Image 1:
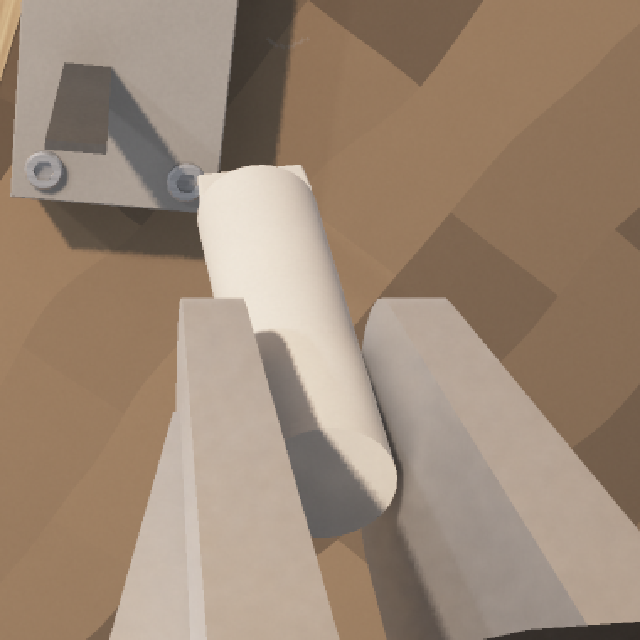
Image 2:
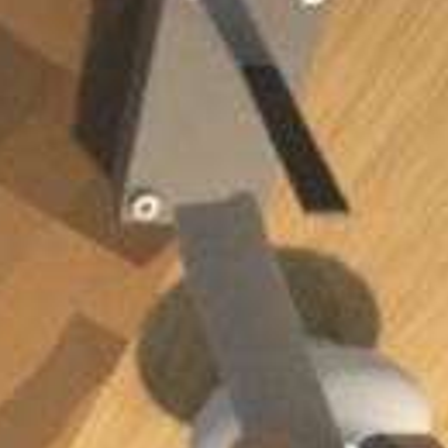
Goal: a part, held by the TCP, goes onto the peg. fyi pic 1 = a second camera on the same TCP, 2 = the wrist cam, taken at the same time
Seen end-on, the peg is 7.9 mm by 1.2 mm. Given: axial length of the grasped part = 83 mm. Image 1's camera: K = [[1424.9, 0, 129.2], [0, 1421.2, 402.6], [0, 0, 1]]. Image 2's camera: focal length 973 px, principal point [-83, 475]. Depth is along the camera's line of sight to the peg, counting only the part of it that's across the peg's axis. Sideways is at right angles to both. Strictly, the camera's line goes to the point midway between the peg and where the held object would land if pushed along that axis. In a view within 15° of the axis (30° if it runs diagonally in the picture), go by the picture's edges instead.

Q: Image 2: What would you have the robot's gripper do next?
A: Roll the part 11° clockwise, as seen from its back end. Shift the part 17.2 mm to the right and 14.4 mm away from the viewer. Then guide it straight on.
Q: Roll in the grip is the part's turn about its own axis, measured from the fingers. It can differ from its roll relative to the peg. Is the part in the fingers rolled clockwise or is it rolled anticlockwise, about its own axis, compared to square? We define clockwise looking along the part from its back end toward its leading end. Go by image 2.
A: Anticlockwise
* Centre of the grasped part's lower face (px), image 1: [251, 193]
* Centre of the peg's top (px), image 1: [75, 147]
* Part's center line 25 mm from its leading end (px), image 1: [266, 251]
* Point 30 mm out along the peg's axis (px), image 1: [66, 207]
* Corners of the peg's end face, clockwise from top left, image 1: [45, 139], [107, 145], [106, 154], [44, 149]
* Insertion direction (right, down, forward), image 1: [0.00, -0.38, 0.92]
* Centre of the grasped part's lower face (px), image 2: [212, 216]
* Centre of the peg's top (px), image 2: [328, 215]
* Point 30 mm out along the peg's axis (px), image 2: [378, 318]
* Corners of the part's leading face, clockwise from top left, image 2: [174, 205], [253, 194], [250, 227], [173, 237]
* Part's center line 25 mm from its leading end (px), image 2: [244, 304]
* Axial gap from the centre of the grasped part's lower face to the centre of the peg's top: 6.5 mm
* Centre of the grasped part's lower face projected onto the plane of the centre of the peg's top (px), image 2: [206, 196]
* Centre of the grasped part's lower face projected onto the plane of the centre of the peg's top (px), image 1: [247, 181]
